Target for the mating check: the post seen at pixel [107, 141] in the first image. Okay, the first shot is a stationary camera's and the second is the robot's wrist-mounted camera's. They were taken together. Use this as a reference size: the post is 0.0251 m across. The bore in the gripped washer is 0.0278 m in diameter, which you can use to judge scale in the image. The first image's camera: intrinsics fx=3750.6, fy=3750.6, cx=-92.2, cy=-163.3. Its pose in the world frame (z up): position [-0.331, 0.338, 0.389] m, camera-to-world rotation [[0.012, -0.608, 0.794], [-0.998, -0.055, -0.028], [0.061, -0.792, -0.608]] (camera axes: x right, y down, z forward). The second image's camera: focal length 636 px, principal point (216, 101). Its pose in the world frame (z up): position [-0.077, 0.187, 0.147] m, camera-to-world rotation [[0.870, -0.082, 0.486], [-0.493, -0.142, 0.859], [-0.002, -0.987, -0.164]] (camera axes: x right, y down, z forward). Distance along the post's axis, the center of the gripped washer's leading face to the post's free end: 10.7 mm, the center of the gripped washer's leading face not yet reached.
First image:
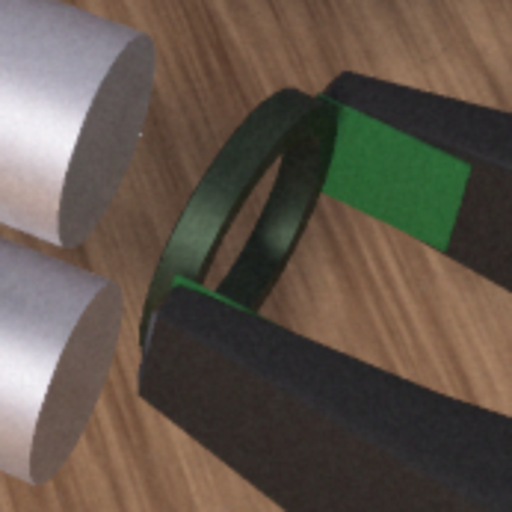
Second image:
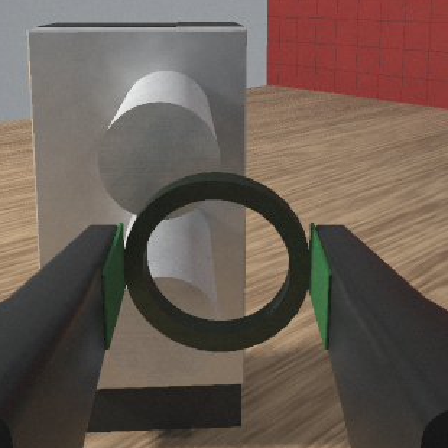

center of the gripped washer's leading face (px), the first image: (221, 224)
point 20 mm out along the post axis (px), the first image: (275, 205)
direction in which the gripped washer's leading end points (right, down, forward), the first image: [-0.82, -0.44, 0.37]
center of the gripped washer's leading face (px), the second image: (217, 257)
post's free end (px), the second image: (159, 161)
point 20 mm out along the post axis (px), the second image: (155, 191)
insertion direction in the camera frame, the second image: [-0.05, -0.16, 0.99]
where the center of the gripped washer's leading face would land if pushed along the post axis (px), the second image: (214, 236)
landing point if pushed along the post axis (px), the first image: (135, 190)
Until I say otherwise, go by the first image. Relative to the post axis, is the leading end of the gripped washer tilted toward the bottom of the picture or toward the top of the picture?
up
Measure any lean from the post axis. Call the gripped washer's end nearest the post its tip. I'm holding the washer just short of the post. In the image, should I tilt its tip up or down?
Down
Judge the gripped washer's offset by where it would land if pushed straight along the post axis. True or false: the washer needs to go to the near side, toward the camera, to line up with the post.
True
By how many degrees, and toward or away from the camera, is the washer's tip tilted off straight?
2.1 degrees, away from the camera.
